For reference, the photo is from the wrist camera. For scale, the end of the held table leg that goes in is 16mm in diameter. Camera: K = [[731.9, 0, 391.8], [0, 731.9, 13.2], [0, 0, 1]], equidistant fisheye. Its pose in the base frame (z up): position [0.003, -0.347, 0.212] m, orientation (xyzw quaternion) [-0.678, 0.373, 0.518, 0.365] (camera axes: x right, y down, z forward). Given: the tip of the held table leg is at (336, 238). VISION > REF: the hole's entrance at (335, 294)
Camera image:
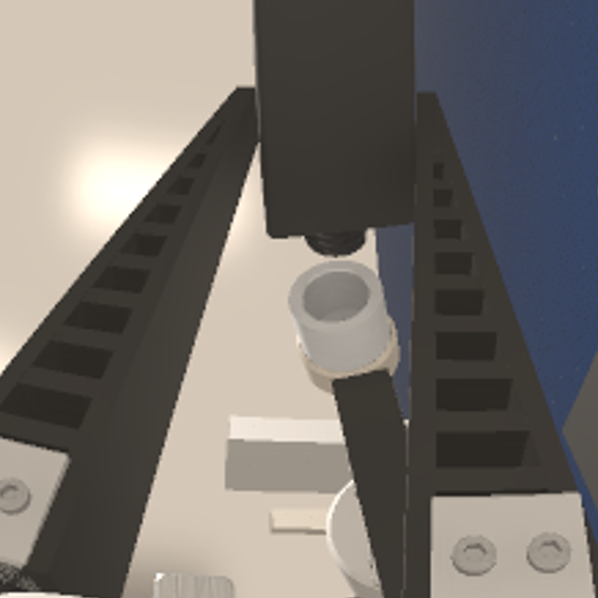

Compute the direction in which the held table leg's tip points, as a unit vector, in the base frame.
[-0.98, -0.07, -0.17]
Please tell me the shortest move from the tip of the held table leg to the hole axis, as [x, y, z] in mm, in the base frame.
[-0.7, -10.6, 2.3]
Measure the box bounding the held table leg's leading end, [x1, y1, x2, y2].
[307, 220, 364, 257]
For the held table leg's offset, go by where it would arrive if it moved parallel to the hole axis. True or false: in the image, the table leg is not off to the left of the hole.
True
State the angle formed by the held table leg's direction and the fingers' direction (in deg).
90.0°
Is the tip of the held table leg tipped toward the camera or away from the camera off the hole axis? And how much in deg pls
toward, 3.5°
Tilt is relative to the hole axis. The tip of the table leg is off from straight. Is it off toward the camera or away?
toward
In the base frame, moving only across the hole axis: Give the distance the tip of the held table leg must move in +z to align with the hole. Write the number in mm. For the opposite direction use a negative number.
2.3
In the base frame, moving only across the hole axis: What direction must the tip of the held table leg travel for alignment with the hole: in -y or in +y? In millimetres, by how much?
-y, 10.6 mm
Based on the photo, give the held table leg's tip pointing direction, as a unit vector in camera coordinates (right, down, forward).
[-0.01, 0.92, 0.39]
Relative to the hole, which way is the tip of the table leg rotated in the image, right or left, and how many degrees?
Left, 7.4 degrees
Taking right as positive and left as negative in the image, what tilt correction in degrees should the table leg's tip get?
7.4°
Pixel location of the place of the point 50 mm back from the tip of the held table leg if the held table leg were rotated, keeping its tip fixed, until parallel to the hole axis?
(300, 71)
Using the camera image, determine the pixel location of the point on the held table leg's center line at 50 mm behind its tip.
(328, 60)
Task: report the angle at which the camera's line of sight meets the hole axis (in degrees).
41.1°
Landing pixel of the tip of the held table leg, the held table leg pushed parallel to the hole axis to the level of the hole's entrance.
(341, 262)
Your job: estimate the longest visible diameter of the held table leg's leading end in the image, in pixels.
58 px
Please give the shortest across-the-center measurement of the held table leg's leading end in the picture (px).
37 px
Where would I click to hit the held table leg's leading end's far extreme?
(331, 220)
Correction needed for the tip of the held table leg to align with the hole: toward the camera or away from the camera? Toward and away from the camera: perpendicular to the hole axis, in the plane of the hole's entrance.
toward
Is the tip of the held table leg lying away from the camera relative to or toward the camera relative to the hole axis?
away
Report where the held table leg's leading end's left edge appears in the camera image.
(307, 241)
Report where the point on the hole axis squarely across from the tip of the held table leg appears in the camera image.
(329, 270)
